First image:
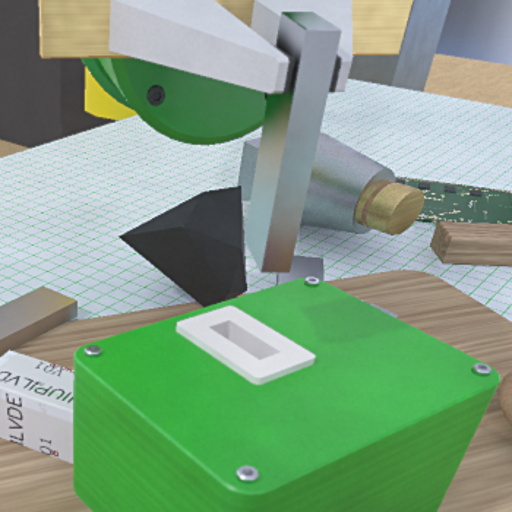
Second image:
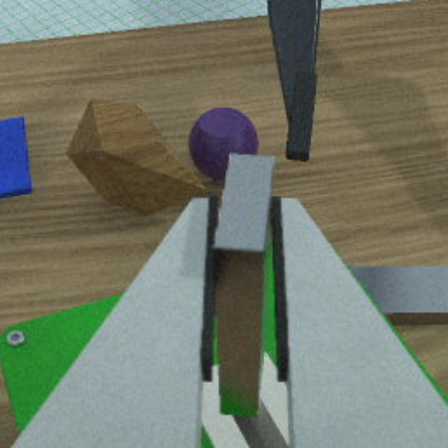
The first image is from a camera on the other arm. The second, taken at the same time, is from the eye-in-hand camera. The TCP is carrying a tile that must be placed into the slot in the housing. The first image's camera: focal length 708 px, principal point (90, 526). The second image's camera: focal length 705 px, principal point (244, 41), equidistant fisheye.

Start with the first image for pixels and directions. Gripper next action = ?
Twist the tile 30.4° anticlockwise, as seen from its back end. Shift the tile 1.5 mm to the left and 1.6 mm toward the viewer. Then push it straight in.

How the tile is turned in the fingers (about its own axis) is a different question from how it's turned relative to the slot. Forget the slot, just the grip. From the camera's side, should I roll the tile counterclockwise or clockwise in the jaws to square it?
counterclockwise

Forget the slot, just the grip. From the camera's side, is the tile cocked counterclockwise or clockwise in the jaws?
clockwise
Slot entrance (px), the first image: (243, 339)
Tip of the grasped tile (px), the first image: (265, 256)
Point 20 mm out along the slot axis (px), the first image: (257, 265)
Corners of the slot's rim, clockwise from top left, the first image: (208, 327), (229, 320), (281, 352), (259, 360)
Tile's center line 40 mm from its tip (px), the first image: (302, 63)
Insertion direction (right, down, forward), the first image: [-0.02, 0.72, 0.69]
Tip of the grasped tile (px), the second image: (244, 372)
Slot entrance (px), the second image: (253, 420)
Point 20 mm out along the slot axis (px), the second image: (254, 373)
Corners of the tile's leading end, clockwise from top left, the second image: (232, 330), (266, 333), (257, 418), (220, 414)
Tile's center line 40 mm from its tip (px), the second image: (245, 233)
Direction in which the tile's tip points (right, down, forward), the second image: [-0.01, 0.85, 0.52]
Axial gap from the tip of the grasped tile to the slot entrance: 21.8 mm
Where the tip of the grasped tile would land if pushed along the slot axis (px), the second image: (244, 423)
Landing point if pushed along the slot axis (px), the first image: (250, 337)

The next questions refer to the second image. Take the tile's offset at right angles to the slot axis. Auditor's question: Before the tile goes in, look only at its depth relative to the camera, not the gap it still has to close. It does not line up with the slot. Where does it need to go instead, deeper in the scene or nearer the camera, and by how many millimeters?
Deeper in the scene, 0.9 mm

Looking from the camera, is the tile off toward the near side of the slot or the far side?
Near side
